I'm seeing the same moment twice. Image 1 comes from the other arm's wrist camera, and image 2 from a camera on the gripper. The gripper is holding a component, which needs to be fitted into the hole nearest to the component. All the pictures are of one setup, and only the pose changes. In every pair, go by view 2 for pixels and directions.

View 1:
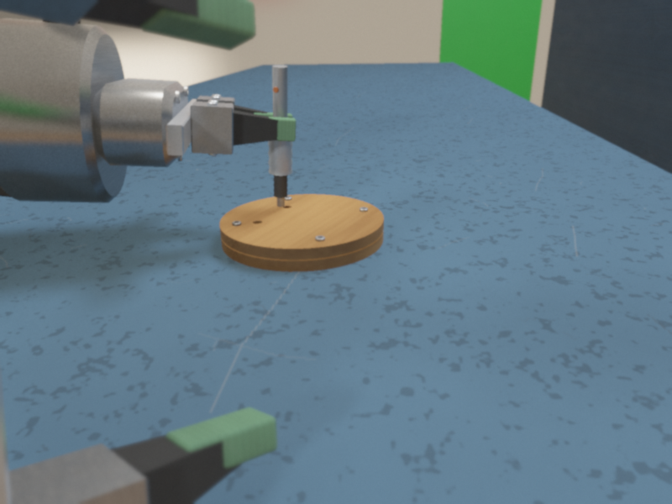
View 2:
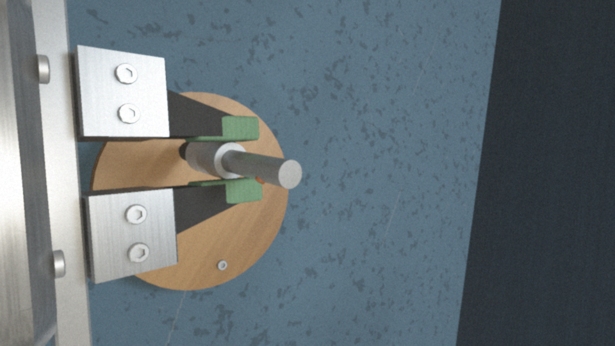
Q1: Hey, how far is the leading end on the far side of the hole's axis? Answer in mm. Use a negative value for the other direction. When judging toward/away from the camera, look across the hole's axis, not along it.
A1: -3.4
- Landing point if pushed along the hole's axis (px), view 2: [181, 150]
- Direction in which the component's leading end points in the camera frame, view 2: [-0.64, -0.13, 0.76]
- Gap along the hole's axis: 1.4 mm

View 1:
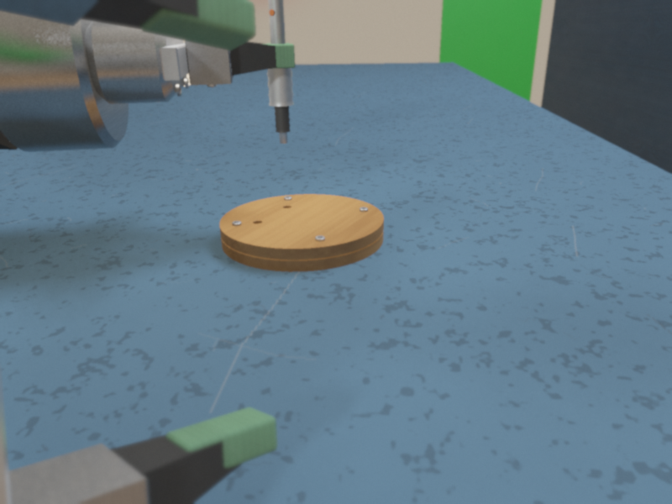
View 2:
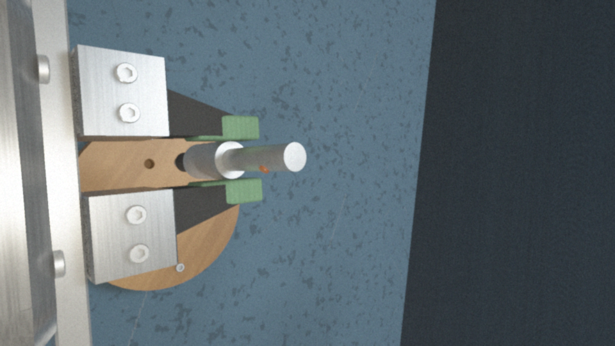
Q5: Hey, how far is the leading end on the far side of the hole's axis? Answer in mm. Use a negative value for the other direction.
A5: 0.0
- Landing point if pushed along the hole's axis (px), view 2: [149, 163]
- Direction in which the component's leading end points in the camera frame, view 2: [-0.67, 0.00, 0.74]
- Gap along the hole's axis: 32.1 mm

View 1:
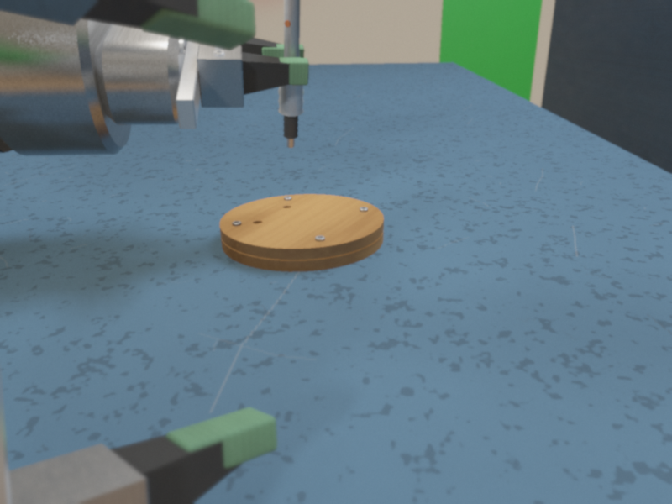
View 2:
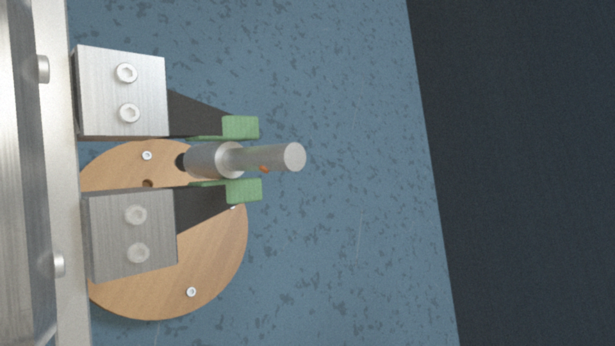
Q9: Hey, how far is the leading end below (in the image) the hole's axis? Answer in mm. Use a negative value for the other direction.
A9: -0.9
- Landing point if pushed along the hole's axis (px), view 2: [155, 183]
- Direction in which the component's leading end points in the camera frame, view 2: [-0.67, 0.00, 0.74]
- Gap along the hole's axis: 30.5 mm
